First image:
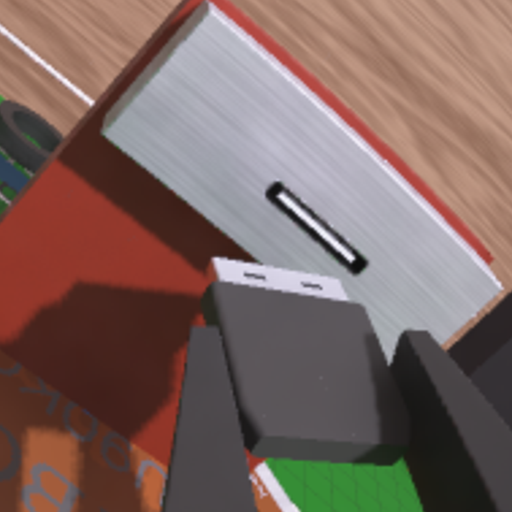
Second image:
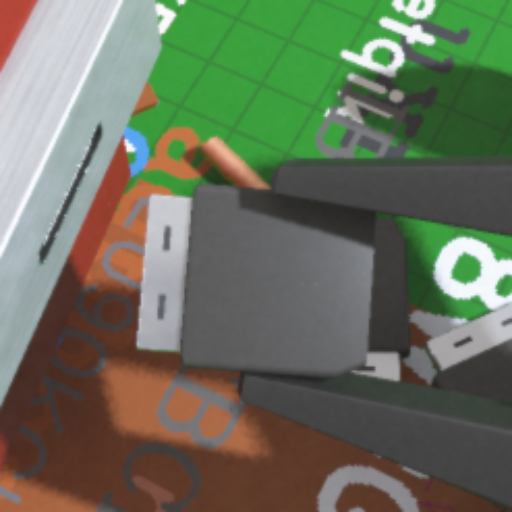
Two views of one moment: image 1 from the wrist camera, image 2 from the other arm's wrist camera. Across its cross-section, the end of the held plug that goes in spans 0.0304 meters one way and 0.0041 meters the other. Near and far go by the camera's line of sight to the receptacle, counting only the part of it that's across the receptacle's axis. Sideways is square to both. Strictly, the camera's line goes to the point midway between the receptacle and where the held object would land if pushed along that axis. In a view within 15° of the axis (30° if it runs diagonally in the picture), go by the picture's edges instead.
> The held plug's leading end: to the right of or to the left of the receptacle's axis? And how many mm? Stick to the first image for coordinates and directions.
left, 12.0 mm
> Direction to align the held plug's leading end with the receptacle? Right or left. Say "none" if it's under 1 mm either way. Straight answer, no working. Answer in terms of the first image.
right
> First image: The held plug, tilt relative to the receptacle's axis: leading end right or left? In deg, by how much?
left, 3 degrees
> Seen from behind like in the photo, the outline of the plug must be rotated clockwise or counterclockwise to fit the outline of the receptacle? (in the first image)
clockwise
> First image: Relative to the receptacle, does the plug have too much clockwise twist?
No.
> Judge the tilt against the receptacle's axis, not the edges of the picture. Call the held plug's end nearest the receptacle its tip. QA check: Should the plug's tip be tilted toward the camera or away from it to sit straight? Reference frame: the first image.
The tip should be tilted 17° away from the camera.
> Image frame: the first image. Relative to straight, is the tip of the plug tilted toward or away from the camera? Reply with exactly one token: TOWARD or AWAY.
TOWARD
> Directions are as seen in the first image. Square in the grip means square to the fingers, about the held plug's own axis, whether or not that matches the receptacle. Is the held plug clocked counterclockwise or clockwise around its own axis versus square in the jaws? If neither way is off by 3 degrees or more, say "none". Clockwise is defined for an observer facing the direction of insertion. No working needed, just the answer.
clockwise
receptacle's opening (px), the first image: [318, 229]
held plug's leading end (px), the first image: [275, 275]
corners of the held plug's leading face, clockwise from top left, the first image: [212, 255], [340, 278], [332, 292], [204, 271]
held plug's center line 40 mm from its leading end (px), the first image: [326, 429]
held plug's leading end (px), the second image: [143, 271]
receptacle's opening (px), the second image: [71, 192]
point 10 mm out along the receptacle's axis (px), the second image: [118, 206]
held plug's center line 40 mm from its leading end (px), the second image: [344, 286]
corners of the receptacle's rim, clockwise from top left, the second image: [99, 122], [102, 134], [41, 266], [37, 255]
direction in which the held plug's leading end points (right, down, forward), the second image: [-1.00, -0.08, -0.03]
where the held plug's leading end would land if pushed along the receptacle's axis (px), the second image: [63, 246]
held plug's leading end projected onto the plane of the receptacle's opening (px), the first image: [266, 239]
